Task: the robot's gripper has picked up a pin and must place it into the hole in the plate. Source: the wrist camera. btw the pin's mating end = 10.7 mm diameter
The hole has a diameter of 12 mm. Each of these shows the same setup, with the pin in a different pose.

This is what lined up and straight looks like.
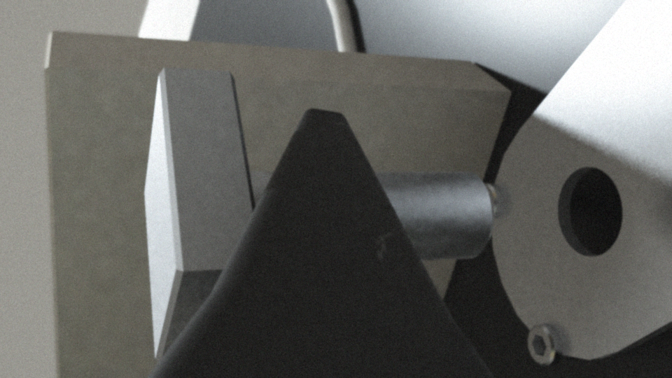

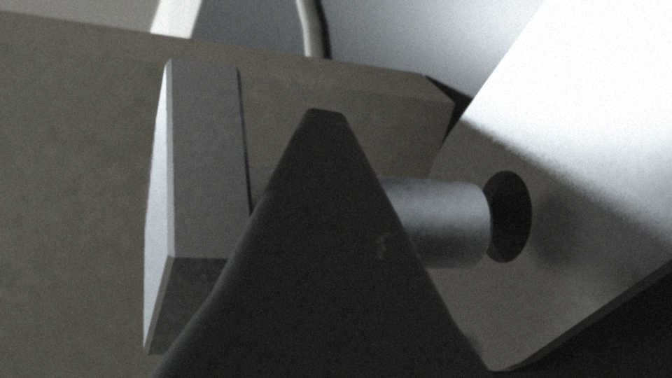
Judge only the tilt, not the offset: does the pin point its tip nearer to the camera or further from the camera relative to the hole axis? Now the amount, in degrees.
Nearer, 0.6 degrees
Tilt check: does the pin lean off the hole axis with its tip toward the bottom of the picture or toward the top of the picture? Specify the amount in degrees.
Up, 0.7 degrees
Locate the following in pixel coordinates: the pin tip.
[472, 225]
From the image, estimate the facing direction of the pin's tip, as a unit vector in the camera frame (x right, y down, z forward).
[0.94, 0.06, 0.35]
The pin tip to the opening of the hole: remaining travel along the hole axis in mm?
5.7 mm

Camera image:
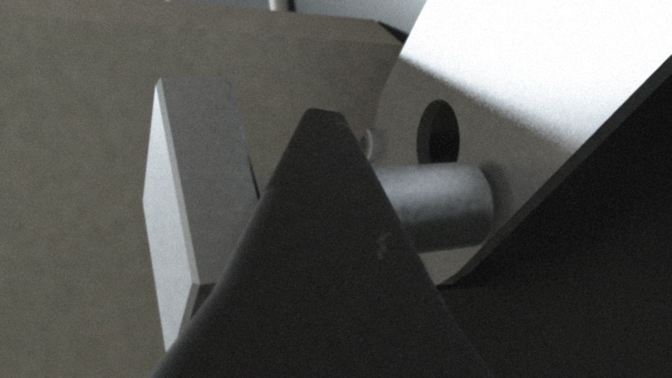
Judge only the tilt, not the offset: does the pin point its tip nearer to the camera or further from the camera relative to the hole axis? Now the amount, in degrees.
Further, 2.2 degrees
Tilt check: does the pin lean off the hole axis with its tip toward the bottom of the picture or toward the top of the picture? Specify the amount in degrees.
Up, 3.6 degrees
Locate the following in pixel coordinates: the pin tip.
[473, 203]
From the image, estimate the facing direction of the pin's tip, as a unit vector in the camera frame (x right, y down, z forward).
[0.92, -0.07, 0.39]
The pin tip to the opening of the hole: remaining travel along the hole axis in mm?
0.5 mm
